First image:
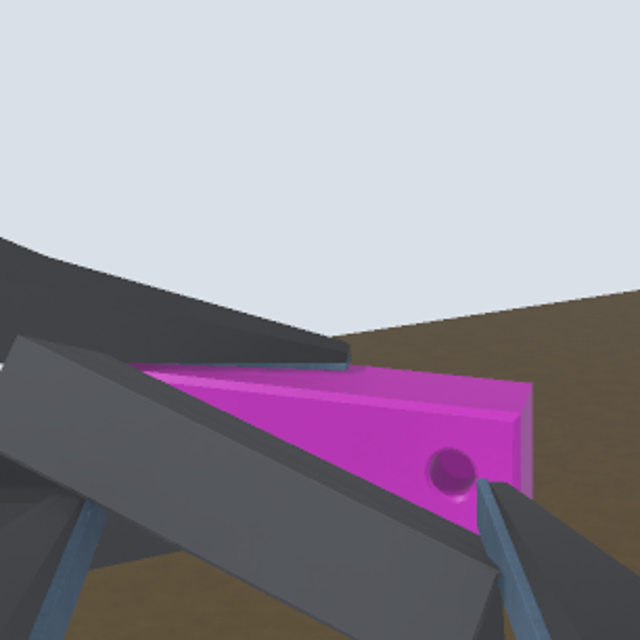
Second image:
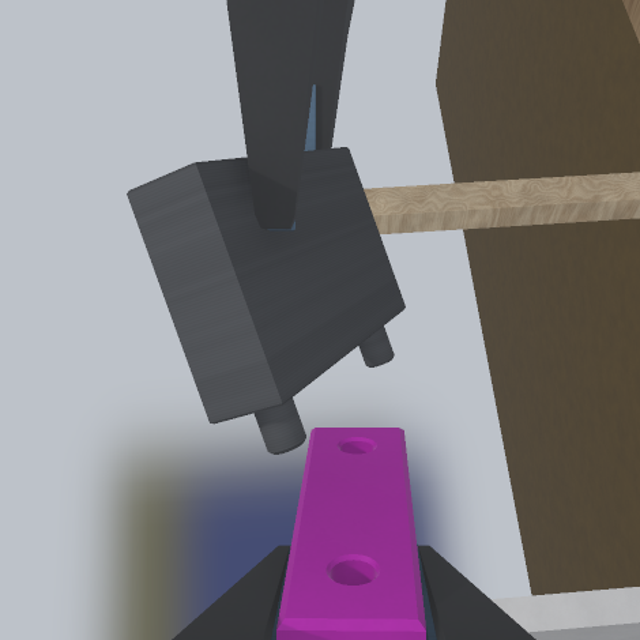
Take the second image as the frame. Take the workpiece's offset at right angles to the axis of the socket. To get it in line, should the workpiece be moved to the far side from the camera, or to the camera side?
To the camera side, 1.3 mm.
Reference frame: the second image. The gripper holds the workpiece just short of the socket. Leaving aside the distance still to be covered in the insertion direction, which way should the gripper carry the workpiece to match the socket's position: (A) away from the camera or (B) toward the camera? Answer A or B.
B
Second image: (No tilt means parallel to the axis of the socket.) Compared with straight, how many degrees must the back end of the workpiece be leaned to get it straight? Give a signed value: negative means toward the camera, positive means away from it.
-9°
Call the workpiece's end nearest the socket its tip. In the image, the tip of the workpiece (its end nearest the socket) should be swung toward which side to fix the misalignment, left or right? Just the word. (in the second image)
left
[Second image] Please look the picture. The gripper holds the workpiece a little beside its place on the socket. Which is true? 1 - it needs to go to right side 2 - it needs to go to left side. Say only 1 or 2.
1
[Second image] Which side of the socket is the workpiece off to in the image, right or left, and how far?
Left, 2.4 mm
